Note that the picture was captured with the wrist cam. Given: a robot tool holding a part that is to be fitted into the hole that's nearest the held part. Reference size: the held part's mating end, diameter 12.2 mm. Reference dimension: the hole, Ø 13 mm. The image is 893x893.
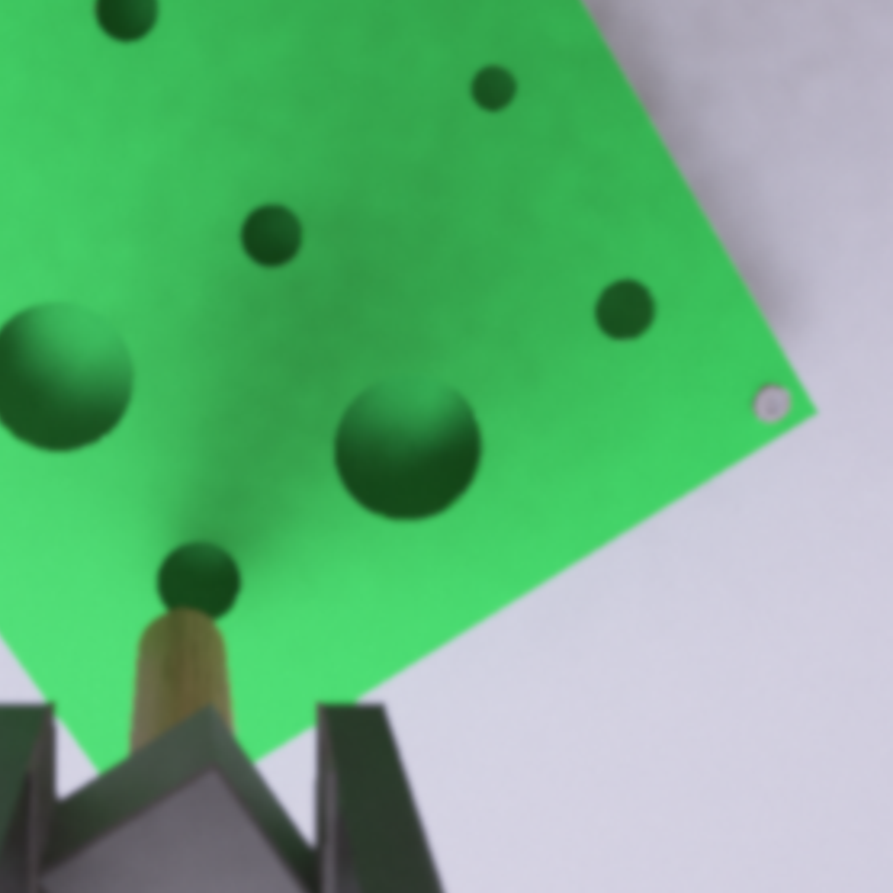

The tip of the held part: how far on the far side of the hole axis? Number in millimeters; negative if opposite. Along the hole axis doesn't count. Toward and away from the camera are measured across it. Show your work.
Tip at (181, 652), hole at (198, 583)
Gap along the axis ≈ 22.6 mm
Pushed straight in, it lands at (184, 606)
Its miss has a component of 23.8 px away from the camera
Scale that way ≈ 6.45 px/mm
Offset = 23.8 / 6.45 = 3.7 mm
Answer: 3.7
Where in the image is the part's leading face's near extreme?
(183, 609)
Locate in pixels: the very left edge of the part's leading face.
(136, 651)
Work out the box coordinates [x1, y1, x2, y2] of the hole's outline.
[155, 541, 241, 624]
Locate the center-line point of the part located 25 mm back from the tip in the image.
(182, 717)
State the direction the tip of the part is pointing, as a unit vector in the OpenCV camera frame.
[-0.03, -0.21, 0.98]
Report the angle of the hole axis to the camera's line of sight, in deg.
15°
